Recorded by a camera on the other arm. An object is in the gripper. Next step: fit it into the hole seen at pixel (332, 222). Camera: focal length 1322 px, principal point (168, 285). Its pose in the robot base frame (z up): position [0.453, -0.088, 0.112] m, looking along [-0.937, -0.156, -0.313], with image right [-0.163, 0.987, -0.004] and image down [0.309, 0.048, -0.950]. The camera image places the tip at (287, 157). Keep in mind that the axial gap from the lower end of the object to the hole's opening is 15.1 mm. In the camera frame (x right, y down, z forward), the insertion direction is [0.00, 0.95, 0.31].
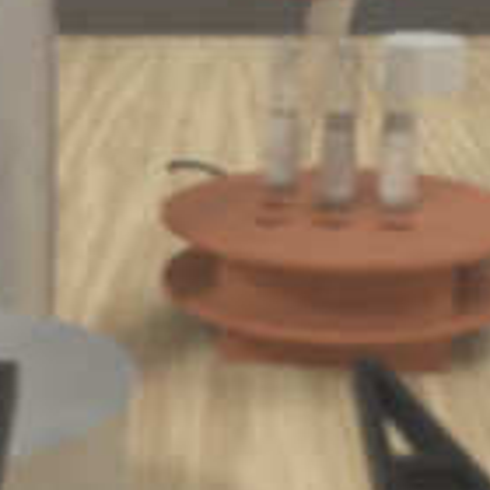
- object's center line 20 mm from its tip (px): (310, 79)
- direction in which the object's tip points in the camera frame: [-0.20, 0.81, 0.55]
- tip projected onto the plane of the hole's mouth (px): (286, 221)
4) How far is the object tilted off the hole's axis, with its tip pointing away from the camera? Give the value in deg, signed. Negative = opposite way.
14.8
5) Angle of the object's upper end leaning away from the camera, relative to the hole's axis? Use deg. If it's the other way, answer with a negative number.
-14.8
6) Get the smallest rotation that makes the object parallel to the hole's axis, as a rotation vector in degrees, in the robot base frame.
[15, -14, 0]
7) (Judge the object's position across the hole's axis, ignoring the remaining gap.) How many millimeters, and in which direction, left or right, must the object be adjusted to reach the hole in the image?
10.8 mm, right
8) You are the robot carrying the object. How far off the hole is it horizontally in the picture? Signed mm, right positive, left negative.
-10.8 mm
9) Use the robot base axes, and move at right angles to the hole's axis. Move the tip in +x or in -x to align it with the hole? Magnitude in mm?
Unclear from this view: somewhere between 11.0 mm -x and 2.0 mm +x. I'd look again from closer, or from another side.
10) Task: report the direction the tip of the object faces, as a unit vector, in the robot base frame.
[-0.24, -0.25, -0.94]
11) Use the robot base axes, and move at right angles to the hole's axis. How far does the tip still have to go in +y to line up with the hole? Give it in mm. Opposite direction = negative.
10.8
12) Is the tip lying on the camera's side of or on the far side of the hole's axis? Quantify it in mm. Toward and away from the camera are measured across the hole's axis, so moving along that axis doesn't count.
Unclear from this view: somewhere between 6.0 mm to the camera's side and 7.0 mm to the far side. A closer look or another angle would help.
